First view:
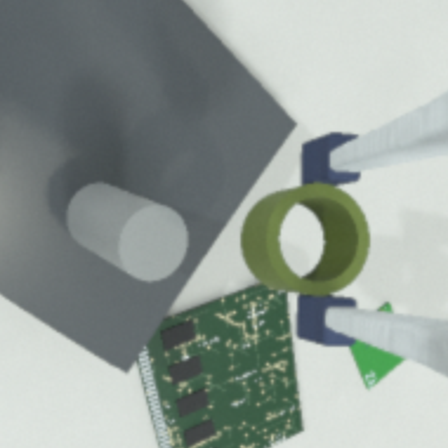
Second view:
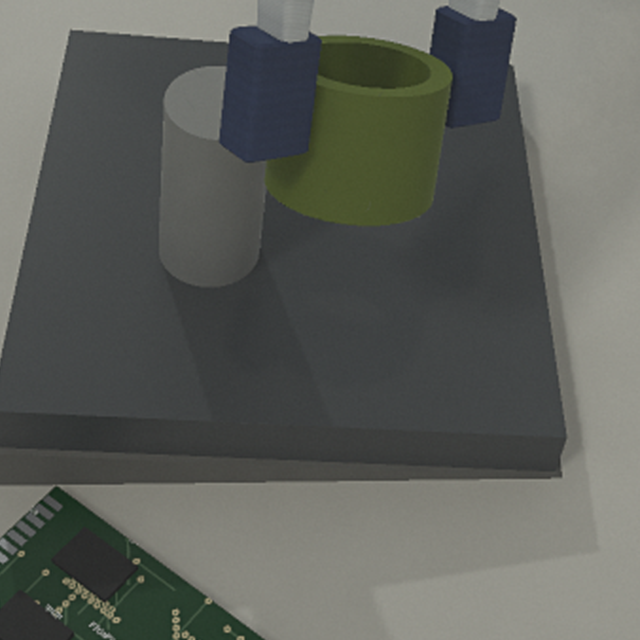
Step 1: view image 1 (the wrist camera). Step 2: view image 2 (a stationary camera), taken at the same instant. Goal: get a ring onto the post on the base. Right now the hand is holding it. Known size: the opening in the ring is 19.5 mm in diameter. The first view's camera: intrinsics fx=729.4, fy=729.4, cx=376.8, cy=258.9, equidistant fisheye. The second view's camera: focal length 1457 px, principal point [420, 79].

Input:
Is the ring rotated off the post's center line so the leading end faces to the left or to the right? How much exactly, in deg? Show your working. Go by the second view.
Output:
Leading end at [348, 189]
20 mm back along its center line: [365, 66]
If it were straight, that would be at [364, 91]
The difference has a component of 0.6 px to the right
At about 6.87 px/mm, that's 0.6 / 6.87 = 0.1 mm
Its rear end leans asin(0.1 / 20) = 0° that way
Answer: 0°

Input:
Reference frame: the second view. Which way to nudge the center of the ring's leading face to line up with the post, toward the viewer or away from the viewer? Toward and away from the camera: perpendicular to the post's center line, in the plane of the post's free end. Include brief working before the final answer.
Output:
The second view: leading end at [348, 189], post at [219, 102]
The first view: leading end at [288, 240], post at [154, 243]
Let g be the gap along the axis, d the offset away from the second view's camera, and s the offset to the right in the second view
s ≈ 22.0 mm
In the second view it looks -11.9 mm out along the axis: 0.74 g + 0.67 d - 0.04 s = -11.9
In the first view it looks 30.4 mm out along the axis: 0.49 g - 0.85 d + 0.2 s = 30.4
Solving: g = 8.4 mm, d = -25.7 mm
Answer: Away

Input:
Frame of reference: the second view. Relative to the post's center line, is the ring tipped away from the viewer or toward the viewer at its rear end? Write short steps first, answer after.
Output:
If it were straight, the ring would be seen about 45° from end-on
It's seen about 66° from end-on
Its rear end leans 66 - 45 = 21° away from the viewer, so its leading end points toward the viewer
Answer: Away

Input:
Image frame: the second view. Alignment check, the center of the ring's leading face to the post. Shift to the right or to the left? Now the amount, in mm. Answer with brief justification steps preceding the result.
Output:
Leading end at [348, 189], post at [219, 102]
Gap along the axis ≈ 8.5 mm
Pushed straight on, it lands at [342, 227]
Its miss has a component of 136.1 px to the right
Scale that way ≈ 6.2 px/mm
Offset = 136.1 / 6.2 = 22.0 mm
Answer: 22.0 mm left
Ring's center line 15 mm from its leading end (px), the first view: [311, 239]
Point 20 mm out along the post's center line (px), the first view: [195, 263]
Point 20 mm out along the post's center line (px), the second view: [226, 9]
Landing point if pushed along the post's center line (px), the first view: [269, 234]
